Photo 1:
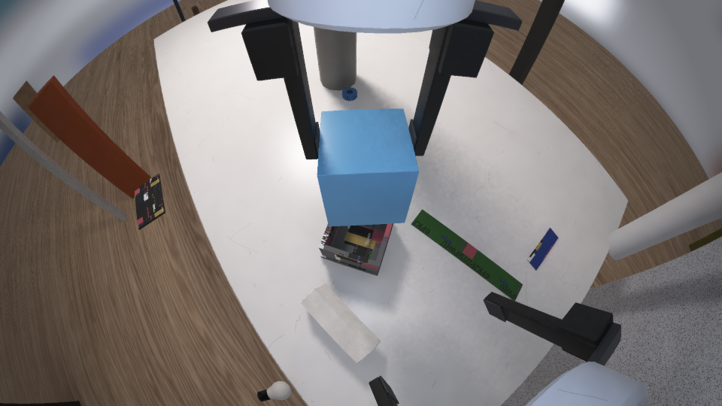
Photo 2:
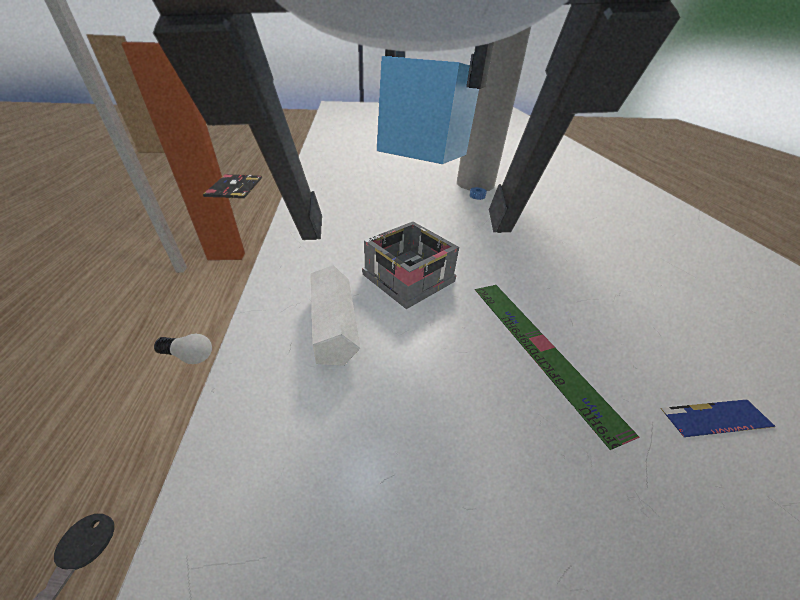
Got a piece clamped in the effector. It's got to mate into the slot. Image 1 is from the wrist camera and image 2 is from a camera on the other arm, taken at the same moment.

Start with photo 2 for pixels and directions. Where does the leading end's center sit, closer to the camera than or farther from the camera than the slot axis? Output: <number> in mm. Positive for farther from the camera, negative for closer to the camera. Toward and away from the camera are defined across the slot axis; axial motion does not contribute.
-3.3
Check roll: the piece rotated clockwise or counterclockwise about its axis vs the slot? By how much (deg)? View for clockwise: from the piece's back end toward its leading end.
21° counterclockwise
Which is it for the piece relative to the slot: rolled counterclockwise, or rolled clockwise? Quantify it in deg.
21° counterclockwise
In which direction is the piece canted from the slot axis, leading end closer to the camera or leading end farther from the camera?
closer
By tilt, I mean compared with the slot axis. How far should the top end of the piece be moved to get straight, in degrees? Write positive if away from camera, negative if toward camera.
-7°
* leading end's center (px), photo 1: (364, 193)
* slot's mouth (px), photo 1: (358, 228)
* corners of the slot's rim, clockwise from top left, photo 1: (342, 198), (390, 213), (375, 261), (324, 244)
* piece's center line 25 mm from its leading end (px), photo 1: (364, 174)
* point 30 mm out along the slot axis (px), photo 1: (358, 219)
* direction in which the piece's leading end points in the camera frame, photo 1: [0.02, 0.53, 0.85]
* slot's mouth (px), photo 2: (411, 243)
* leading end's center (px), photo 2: (423, 153)
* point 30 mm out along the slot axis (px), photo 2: (413, 217)
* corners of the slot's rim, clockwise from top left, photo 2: (371, 240), (412, 224), (451, 246), (409, 266)
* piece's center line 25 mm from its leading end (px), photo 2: (427, 120)
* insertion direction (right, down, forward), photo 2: [-0.04, 0.77, 0.64]
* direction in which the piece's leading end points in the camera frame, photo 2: [-0.09, 0.83, 0.55]
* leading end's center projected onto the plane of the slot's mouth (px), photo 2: (414, 245)
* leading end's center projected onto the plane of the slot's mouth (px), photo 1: (362, 229)
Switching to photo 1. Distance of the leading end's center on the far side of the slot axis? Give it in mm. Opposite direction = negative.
-1.2
